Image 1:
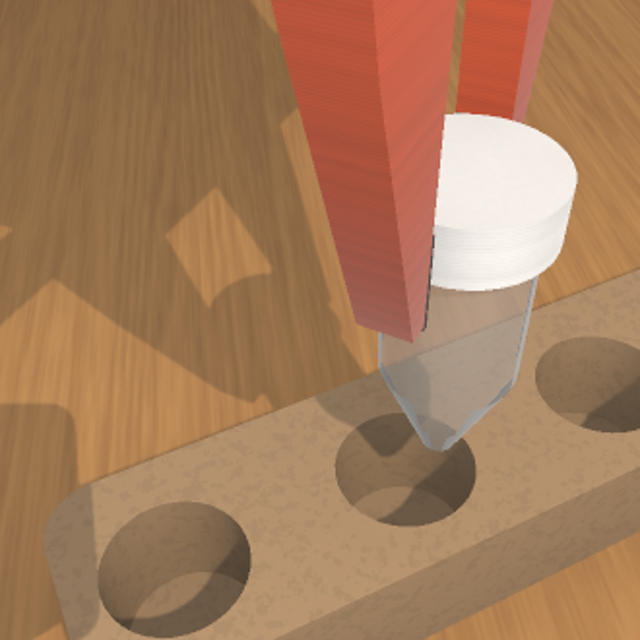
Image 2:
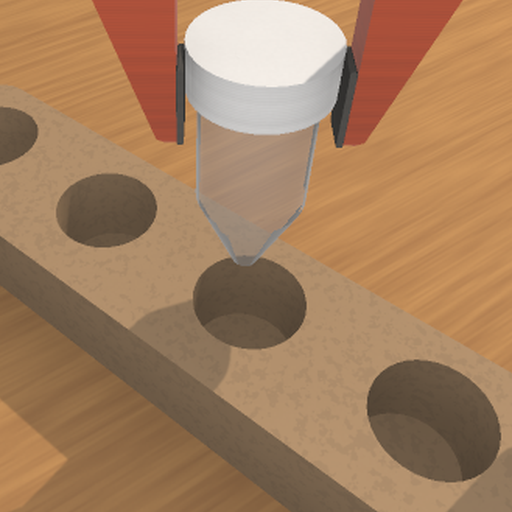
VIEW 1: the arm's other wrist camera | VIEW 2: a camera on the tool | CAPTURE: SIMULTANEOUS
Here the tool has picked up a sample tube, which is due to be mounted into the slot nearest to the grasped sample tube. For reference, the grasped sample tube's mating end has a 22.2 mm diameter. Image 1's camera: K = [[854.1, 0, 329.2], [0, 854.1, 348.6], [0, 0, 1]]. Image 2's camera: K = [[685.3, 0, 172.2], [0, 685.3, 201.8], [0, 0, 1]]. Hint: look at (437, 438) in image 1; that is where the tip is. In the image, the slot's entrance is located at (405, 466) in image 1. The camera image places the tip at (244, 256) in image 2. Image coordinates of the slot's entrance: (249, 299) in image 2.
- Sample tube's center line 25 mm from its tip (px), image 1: (450, 336)
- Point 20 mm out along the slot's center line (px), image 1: (408, 394)
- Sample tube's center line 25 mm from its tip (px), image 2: (252, 174)
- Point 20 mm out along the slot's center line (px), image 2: (257, 243)
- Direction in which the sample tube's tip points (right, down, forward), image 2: [0.01, 0.70, 0.71]
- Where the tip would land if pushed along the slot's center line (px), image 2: (241, 280)
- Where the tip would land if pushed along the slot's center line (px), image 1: (435, 469)

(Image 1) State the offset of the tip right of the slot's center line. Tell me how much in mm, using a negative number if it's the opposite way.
5.5

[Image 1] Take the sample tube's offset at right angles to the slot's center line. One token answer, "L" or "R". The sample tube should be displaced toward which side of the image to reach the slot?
L

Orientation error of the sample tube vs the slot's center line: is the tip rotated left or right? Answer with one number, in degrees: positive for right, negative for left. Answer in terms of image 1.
-2

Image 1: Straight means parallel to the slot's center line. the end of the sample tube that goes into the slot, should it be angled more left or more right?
right

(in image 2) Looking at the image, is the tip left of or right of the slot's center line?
Left

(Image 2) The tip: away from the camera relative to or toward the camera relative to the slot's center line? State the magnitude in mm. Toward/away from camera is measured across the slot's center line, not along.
5.0 mm away

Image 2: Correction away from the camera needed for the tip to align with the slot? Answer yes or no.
No
